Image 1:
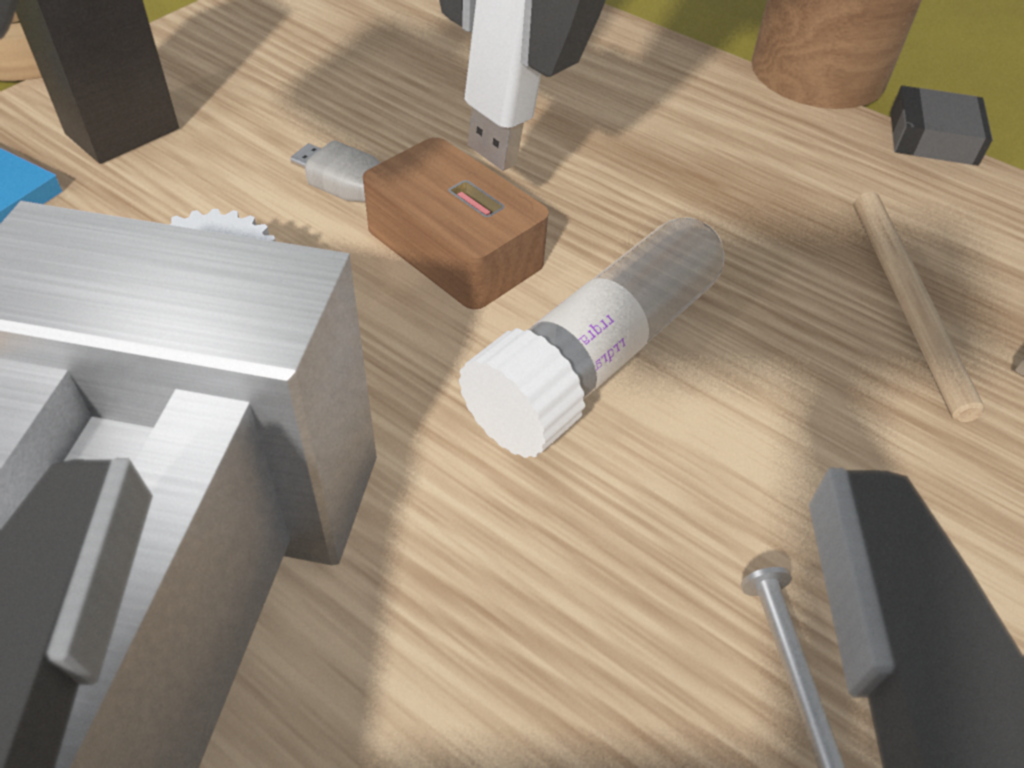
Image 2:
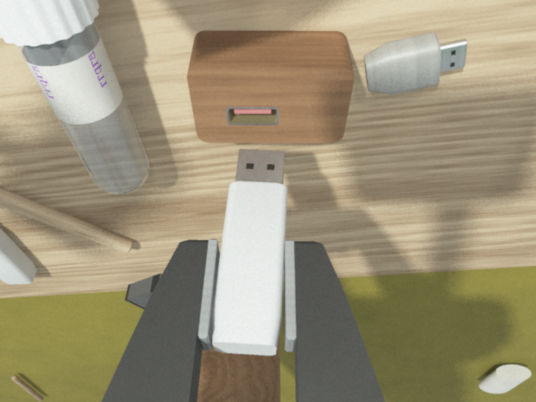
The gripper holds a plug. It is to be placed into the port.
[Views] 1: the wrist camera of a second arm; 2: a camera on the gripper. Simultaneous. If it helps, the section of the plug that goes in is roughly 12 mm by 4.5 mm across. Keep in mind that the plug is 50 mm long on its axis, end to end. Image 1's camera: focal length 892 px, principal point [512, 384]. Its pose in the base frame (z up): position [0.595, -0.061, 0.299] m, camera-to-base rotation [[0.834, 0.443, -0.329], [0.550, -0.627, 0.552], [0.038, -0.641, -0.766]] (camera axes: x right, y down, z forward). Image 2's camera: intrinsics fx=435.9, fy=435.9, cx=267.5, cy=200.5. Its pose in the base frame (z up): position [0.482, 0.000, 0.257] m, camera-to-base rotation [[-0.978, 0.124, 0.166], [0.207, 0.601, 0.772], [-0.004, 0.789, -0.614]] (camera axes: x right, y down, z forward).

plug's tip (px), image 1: [491, 155]
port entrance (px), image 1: [476, 198]
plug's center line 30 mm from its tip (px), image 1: [510, 30]
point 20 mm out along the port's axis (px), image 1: [477, 122]
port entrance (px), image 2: [252, 116]
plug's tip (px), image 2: [262, 154]
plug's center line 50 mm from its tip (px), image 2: [244, 347]
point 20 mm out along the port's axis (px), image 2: [250, 173]
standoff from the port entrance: 7.1 mm
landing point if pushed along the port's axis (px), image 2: [262, 135]
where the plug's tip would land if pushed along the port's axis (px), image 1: [490, 180]
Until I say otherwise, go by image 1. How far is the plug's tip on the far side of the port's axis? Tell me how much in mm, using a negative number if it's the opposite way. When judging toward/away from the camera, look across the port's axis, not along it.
6.6
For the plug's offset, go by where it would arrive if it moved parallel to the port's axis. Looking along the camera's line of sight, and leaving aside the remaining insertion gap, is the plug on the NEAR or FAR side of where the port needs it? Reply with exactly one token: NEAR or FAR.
FAR
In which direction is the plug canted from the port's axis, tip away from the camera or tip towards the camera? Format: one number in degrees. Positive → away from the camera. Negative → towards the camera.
-1
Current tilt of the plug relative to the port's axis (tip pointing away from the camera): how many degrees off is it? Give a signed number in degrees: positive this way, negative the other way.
-1
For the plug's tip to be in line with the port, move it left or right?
left
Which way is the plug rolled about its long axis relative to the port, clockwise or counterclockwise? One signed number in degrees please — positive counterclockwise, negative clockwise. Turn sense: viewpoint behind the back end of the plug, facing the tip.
0
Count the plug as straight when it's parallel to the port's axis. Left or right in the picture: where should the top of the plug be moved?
Left
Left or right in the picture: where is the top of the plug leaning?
Right
